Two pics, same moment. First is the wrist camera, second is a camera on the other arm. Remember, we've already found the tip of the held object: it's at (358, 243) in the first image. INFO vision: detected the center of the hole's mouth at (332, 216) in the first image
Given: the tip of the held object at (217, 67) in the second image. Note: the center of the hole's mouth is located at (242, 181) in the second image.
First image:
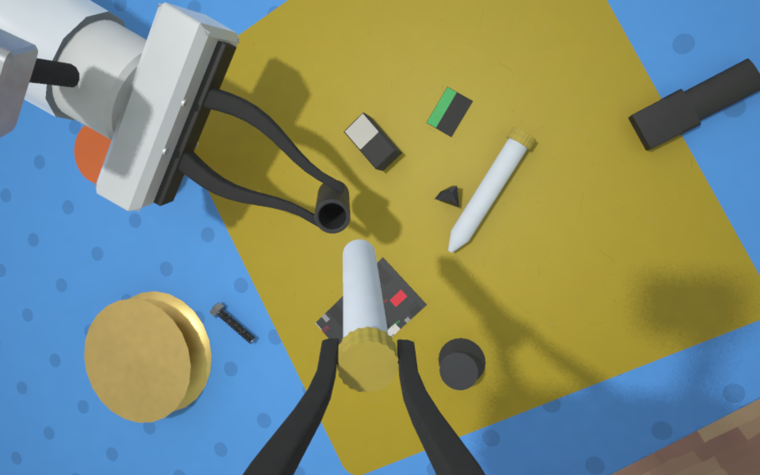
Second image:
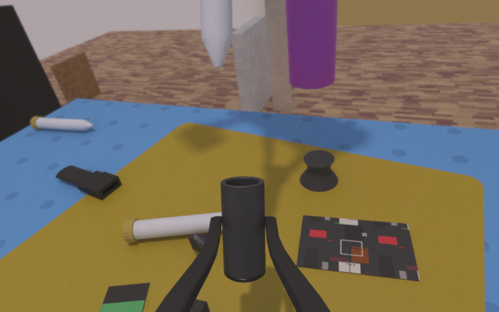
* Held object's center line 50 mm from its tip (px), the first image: (361, 287)
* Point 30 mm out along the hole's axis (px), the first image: (331, 233)
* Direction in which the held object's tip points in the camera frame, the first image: [-0.07, -0.37, 0.93]
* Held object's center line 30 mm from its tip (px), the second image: (216, 5)
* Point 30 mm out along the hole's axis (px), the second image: (240, 123)
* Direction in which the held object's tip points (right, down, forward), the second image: [0.01, 0.99, 0.16]
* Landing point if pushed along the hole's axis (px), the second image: (222, 177)
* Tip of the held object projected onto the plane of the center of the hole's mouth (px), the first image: (355, 208)
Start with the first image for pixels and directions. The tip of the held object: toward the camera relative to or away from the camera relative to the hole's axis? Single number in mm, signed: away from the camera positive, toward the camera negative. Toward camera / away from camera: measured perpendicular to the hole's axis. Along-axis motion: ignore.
-5
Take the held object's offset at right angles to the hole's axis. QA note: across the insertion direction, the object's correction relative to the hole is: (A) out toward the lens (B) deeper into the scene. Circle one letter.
B
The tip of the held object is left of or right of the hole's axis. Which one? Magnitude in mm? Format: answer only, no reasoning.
Right, 14 mm
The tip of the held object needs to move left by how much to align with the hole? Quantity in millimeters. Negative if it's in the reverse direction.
14
